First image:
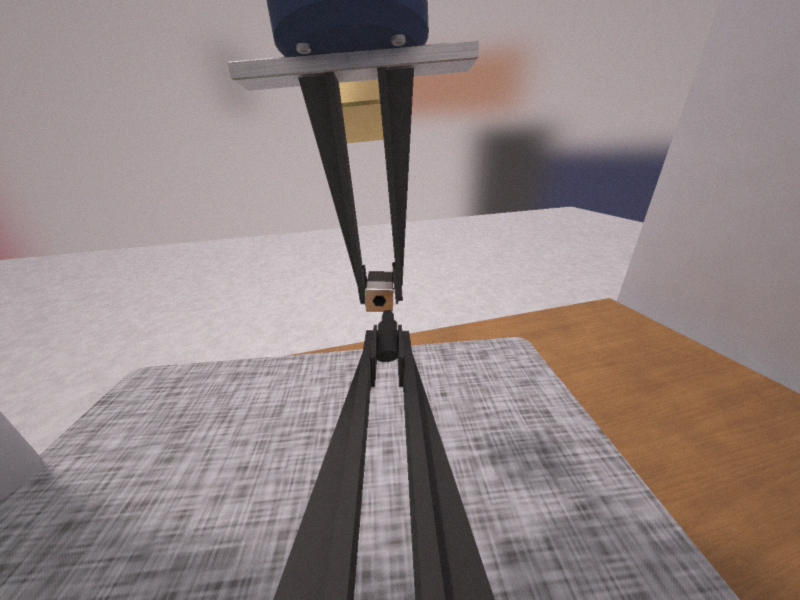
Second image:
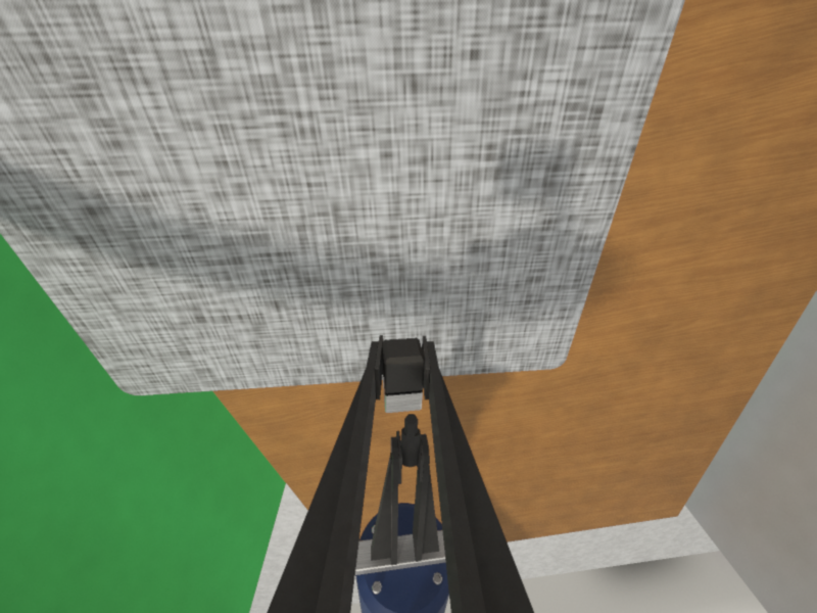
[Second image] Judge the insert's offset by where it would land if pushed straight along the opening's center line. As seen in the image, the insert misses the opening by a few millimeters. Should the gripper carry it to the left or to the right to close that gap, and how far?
To the left, 3.9 mm

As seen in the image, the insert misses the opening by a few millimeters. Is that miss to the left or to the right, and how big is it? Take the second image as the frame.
To the right, 3.9 mm

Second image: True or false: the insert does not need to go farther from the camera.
True

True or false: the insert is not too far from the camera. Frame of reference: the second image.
False

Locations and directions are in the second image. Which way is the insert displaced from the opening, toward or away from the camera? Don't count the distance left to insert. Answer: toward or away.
away
